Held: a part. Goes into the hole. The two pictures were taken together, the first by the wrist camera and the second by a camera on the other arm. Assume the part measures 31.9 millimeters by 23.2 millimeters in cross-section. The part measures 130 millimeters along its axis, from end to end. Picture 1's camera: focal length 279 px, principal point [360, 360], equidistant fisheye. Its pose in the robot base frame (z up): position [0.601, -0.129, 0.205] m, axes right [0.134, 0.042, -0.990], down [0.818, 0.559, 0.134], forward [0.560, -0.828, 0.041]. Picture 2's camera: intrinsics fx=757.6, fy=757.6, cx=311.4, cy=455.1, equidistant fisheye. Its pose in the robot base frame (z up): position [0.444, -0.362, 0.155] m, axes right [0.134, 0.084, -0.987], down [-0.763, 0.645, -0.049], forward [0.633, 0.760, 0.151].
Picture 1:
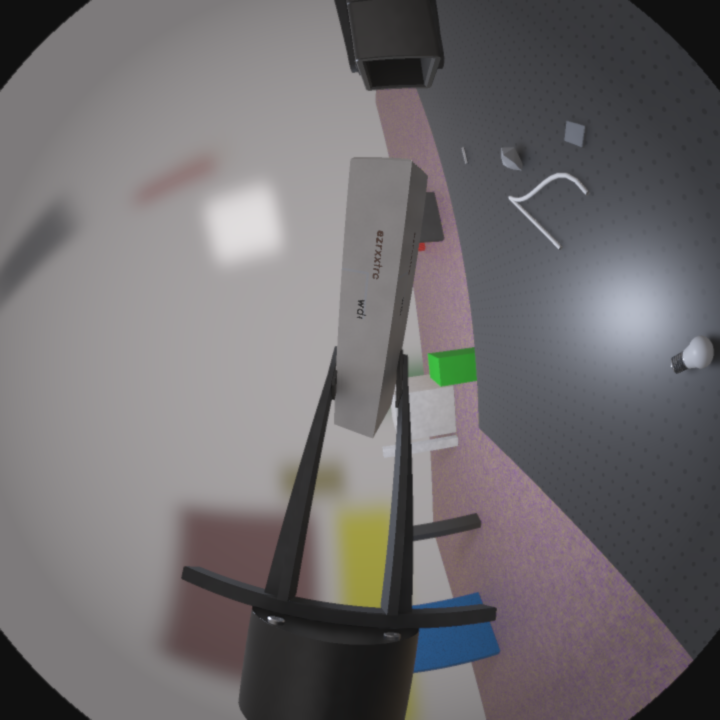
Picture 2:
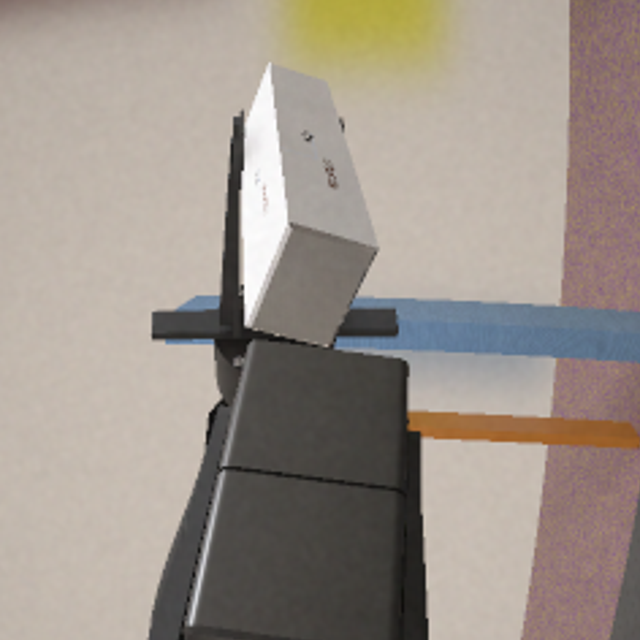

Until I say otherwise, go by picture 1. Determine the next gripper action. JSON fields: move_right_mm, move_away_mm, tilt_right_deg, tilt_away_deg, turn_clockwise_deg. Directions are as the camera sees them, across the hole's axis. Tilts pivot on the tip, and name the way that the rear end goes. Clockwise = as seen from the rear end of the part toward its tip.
{"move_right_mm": 6.3, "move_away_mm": 1.3, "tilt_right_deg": 10, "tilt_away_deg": 5, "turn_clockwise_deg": 16}
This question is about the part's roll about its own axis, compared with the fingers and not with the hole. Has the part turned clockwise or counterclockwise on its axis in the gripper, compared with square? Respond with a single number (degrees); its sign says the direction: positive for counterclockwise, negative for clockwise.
18
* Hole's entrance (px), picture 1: [398, 74]
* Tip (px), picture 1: [393, 164]
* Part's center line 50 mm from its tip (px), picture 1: [381, 277]
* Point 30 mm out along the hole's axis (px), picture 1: [406, 136]
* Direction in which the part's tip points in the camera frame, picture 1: [0.08, -0.85, -0.51]
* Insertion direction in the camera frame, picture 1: [-0.10, -0.82, -0.56]
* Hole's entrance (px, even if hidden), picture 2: [320, 418]
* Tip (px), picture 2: [310, 291]
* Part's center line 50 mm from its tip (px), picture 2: [297, 198]
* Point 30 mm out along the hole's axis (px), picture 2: [332, 323]
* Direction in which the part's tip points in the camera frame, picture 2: [0.08, 0.72, -0.69]
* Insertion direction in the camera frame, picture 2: [-0.10, 0.76, -0.64]
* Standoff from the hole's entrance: 42 mm
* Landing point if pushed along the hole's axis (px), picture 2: [289, 417]
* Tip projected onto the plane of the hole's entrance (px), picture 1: [382, 74]
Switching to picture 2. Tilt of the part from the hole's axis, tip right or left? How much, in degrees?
Right, 10°
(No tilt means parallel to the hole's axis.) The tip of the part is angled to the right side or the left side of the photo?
It is angled to the right side.
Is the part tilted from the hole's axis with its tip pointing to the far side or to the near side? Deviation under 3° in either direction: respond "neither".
Near side
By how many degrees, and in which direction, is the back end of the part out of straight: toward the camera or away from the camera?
5°, away from the camera
